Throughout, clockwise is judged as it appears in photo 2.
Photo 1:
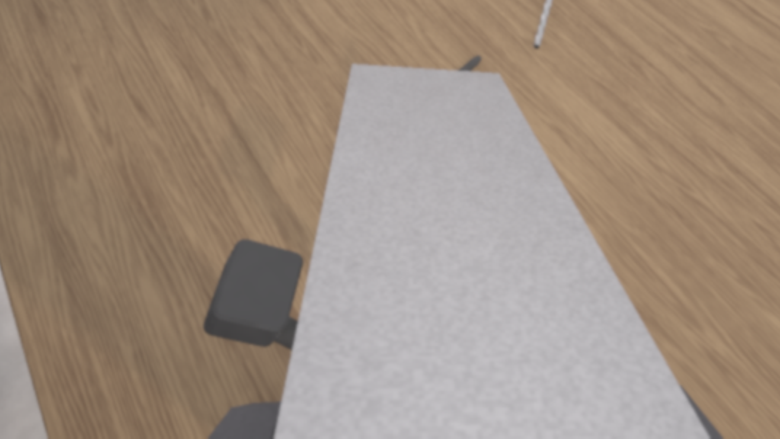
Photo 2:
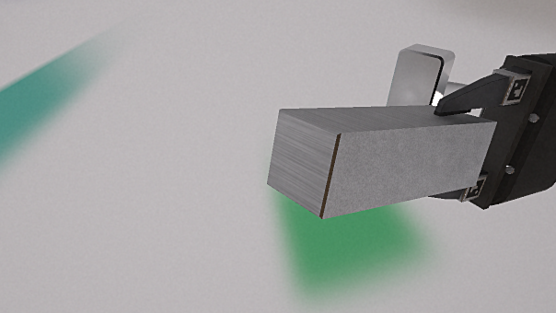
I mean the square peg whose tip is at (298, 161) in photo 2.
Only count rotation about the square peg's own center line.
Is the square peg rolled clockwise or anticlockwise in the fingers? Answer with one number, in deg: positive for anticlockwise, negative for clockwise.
6
